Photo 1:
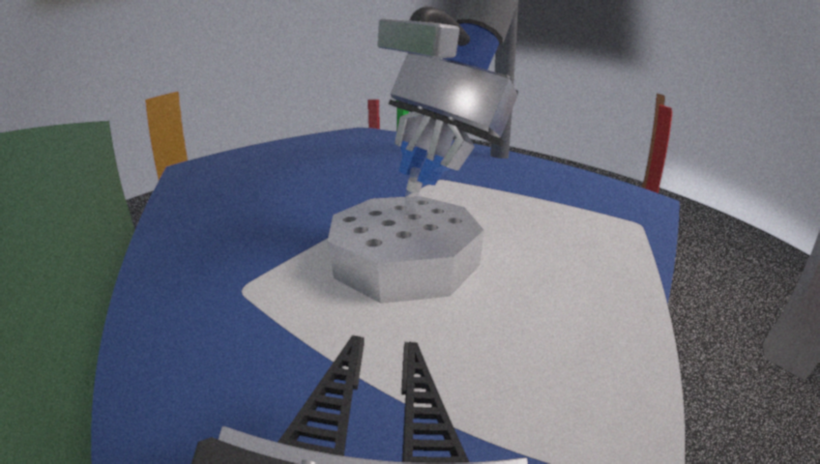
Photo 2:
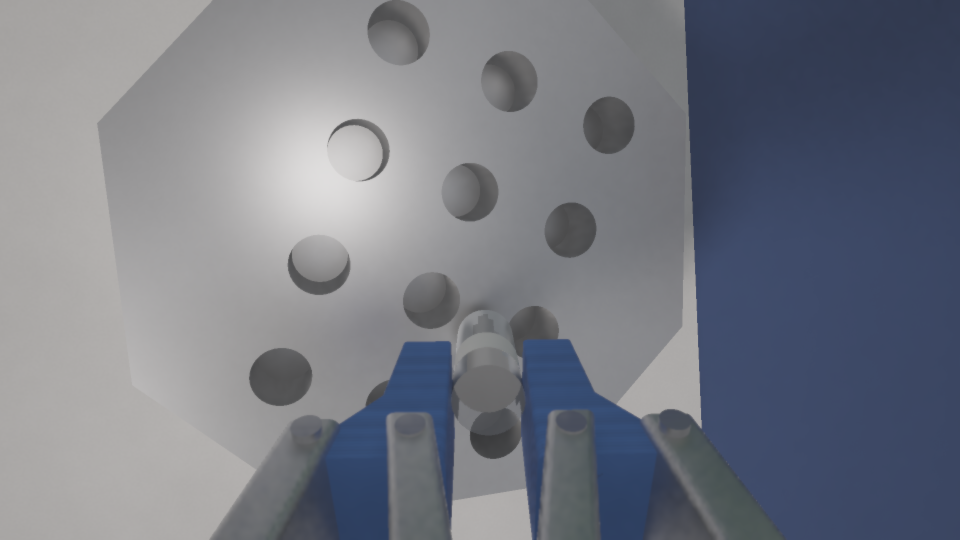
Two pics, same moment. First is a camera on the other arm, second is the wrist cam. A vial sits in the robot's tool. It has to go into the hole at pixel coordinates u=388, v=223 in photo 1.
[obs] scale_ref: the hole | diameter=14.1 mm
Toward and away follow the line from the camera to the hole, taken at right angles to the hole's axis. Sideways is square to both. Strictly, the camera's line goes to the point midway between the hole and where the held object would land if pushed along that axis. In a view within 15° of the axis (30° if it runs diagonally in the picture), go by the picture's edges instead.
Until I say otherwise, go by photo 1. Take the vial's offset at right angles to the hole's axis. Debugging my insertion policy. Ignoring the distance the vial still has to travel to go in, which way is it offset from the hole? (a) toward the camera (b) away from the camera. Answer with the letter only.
b
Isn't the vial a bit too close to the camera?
No
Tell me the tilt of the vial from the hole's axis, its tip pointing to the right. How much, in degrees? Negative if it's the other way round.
-11
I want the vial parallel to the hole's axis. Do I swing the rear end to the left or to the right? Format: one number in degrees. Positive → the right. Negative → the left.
-11
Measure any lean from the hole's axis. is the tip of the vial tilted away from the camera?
yes
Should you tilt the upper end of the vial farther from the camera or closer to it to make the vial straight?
farther
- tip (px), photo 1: (409, 207)
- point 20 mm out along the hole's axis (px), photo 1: (387, 202)
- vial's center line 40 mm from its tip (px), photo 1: (417, 171)
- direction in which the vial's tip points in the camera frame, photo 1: [-0.20, 0.82, 0.54]
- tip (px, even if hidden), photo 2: (484, 335)
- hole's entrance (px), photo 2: (470, 192)
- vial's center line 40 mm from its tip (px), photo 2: (488, 398)
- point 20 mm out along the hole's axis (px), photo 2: (492, 194)
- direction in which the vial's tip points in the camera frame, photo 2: [-0.01, -0.18, 0.98]
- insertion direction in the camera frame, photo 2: [-0.24, -0.15, 0.96]
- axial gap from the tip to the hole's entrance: 3.7 mm
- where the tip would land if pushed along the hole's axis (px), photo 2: (481, 331)
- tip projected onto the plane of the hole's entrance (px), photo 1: (409, 211)
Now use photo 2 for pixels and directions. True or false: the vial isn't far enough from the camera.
False
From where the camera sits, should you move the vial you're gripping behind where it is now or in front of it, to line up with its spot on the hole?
In front
